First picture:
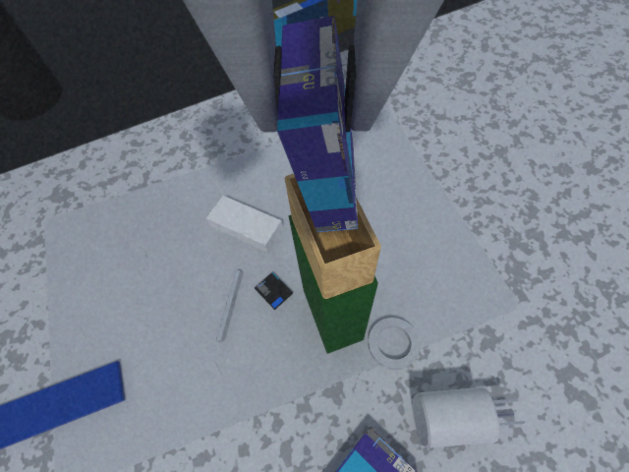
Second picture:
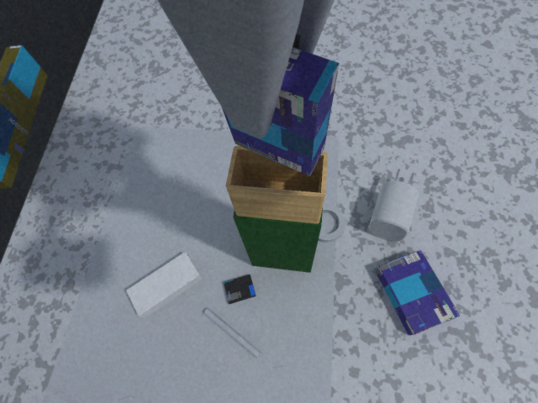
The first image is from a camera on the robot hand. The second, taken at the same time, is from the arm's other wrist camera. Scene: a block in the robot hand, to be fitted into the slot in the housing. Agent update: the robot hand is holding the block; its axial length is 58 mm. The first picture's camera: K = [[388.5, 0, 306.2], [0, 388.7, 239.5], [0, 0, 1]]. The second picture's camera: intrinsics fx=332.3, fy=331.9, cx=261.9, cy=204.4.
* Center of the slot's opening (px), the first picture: (329, 210)
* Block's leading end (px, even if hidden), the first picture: (336, 187)
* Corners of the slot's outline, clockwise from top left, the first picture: (289, 178), (334, 164), (375, 246), (324, 263)
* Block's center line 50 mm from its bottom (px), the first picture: (313, 91)
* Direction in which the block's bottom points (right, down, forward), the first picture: [0.20, 0.43, 0.88]
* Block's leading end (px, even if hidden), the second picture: (279, 146)
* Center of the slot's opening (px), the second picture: (277, 170)
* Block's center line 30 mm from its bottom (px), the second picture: (275, 111)
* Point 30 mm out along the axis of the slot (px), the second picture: (274, 134)
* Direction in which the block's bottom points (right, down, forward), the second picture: [0.10, 0.29, 0.95]
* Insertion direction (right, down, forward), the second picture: [0.08, 0.42, 0.90]
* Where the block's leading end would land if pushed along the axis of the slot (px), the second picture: (280, 166)
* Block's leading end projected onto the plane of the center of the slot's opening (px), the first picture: (336, 210)
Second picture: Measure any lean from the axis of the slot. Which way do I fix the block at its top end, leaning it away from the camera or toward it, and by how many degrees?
Away from the camera, 8°
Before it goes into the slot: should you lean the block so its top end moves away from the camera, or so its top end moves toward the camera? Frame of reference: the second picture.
away
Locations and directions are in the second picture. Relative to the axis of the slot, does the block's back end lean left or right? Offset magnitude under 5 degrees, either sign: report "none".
none
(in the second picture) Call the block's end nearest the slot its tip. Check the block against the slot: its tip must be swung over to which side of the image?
Left
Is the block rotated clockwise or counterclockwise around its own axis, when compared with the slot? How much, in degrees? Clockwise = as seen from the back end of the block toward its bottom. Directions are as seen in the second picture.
Clockwise, 20 degrees
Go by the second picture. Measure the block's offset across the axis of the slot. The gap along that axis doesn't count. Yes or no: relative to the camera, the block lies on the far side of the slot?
Yes
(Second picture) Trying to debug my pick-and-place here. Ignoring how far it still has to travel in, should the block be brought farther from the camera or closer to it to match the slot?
Closer
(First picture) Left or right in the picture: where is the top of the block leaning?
Left
